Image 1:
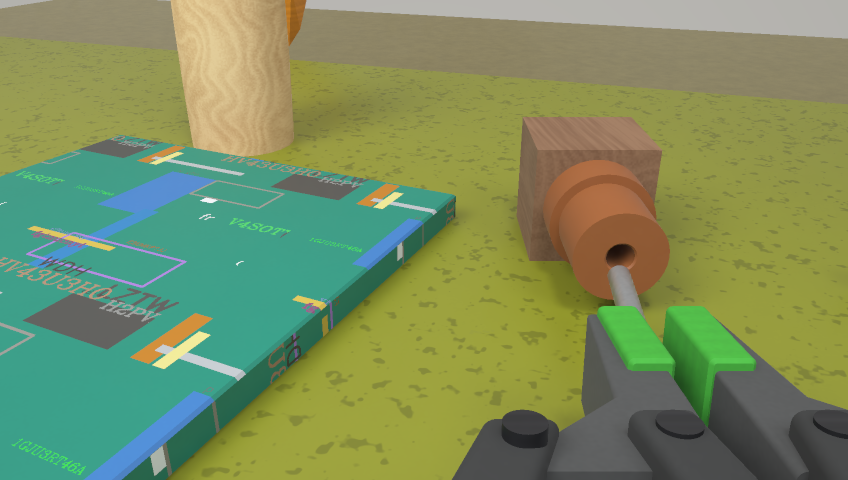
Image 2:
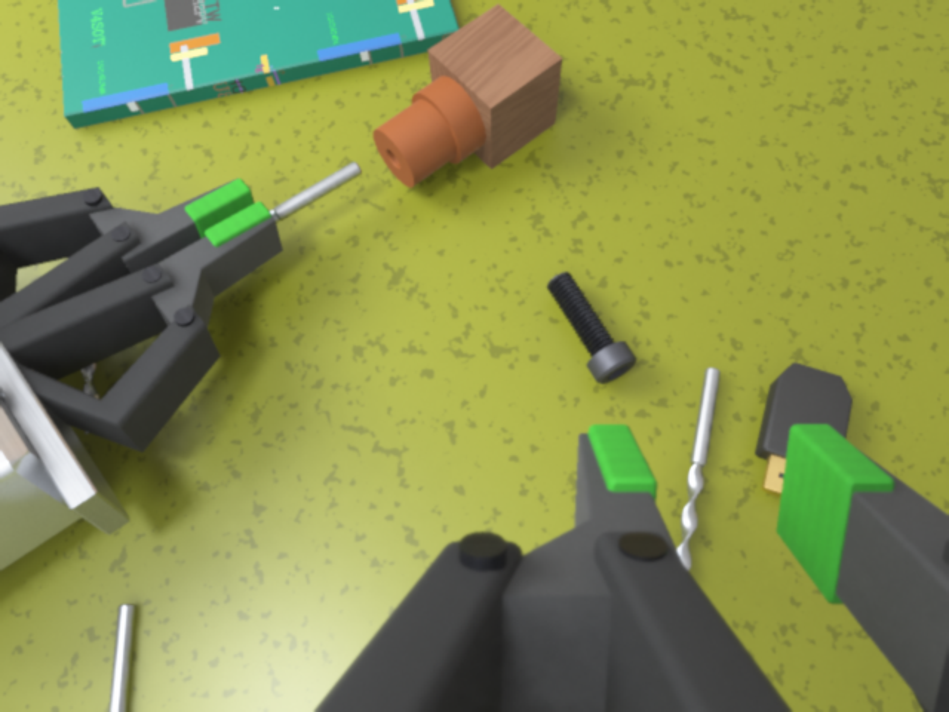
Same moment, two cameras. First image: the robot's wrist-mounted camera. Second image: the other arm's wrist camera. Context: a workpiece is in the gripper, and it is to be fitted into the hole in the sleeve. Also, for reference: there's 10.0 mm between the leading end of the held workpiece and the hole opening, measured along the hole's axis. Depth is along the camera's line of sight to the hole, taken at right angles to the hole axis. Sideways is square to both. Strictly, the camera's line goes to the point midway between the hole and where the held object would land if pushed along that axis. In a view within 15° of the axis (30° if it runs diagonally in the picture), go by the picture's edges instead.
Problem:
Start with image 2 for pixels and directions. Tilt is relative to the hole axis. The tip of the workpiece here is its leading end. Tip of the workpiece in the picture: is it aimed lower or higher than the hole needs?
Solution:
lower

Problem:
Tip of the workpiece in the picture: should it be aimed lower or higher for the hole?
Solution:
higher

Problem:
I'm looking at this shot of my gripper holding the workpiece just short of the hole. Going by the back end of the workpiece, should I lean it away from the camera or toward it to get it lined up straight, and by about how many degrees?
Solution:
Toward the camera, 3.6°

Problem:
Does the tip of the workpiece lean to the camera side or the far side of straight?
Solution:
It leans to the camera side, by 3.6°.
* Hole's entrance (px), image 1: x=620, y=257
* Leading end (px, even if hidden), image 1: x=618, y=274
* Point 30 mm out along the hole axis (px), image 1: x=666, y=341
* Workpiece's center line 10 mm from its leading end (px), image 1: x=626, y=301
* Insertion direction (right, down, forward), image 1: [0.00, -0.43, 0.90]
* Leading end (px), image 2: x=358, y=167
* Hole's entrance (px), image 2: x=393, y=159
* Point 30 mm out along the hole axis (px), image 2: x=309, y=216
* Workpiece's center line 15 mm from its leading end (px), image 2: x=313, y=193
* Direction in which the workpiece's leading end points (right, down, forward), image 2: [0.82, -0.54, 0.18]
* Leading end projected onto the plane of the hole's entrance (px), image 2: x=386, y=148
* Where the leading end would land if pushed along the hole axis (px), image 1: x=606, y=250

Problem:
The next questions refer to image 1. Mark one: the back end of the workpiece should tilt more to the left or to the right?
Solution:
right
